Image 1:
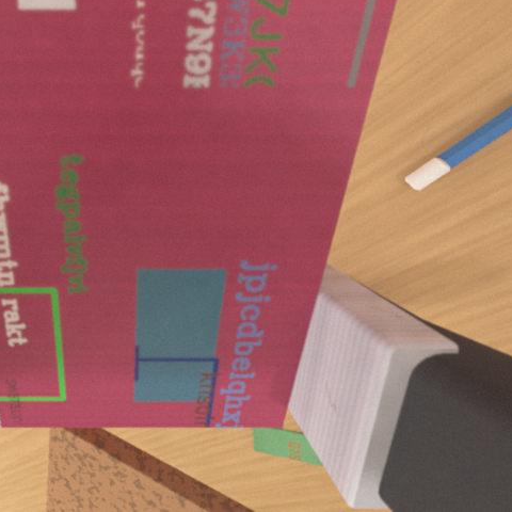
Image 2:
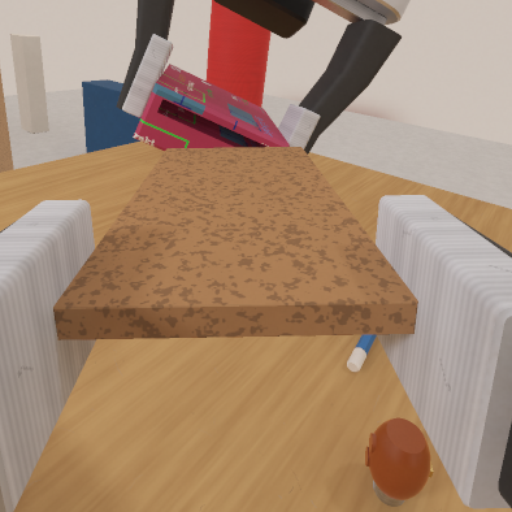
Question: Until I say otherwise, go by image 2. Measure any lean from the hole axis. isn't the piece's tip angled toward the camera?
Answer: no
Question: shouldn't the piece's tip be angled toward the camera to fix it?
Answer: yes
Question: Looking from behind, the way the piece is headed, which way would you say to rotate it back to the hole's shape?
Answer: Clockwise.
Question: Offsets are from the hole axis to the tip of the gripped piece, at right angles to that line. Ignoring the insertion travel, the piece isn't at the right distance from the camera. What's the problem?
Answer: It's too far from the camera.
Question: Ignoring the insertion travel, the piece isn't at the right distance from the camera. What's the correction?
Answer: Bring it closer to the camera.
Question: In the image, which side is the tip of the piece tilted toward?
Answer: Right
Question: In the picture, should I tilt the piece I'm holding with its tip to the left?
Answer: Yes
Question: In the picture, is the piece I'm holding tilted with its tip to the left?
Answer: No
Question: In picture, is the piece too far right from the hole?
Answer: Yes
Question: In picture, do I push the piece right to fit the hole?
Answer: No
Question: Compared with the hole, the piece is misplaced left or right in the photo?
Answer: Right
